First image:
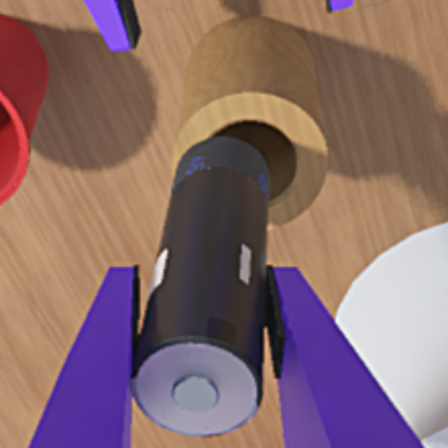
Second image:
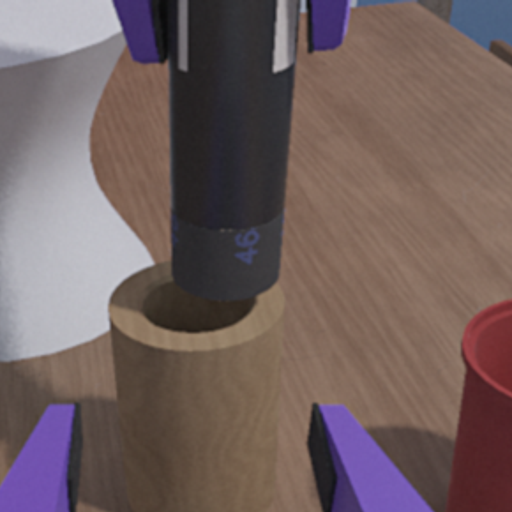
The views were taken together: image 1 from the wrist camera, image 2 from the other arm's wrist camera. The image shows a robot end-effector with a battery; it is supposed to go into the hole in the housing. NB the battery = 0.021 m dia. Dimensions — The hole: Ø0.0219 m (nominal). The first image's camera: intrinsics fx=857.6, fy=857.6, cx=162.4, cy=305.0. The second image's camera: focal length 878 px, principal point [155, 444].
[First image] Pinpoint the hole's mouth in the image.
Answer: [249, 166]
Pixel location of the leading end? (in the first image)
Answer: [222, 179]
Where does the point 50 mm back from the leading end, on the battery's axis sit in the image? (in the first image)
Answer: [205, 314]
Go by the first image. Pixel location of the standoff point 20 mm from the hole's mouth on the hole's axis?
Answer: [249, 211]
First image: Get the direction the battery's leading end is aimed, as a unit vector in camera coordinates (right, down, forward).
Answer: [0.11, -0.59, 0.80]
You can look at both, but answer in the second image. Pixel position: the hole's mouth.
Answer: [195, 300]
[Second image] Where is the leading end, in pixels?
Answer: [225, 273]
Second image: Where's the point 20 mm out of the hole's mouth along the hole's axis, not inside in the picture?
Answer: [193, 207]
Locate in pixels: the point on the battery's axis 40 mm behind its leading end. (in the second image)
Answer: [231, 58]
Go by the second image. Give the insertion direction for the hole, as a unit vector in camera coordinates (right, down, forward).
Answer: [0.05, 0.76, 0.65]
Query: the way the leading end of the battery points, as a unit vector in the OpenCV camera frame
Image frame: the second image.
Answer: [0.03, 0.75, 0.66]
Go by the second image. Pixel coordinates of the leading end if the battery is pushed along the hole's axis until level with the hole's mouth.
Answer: [225, 303]
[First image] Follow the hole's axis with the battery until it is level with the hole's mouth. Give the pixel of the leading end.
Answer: [222, 165]
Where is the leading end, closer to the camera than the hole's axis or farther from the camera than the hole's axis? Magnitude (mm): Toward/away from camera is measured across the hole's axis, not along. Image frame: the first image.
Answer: closer, 0.2 mm
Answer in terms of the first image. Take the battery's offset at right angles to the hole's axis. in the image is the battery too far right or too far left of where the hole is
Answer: too far left
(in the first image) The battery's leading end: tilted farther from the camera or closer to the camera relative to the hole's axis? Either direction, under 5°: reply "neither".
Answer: neither
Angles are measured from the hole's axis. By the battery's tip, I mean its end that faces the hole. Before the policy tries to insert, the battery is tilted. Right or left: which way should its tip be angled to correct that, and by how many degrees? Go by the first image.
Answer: Left, 2 degrees
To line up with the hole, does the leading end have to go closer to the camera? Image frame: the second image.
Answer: no
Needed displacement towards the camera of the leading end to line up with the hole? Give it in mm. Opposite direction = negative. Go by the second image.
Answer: -1.2
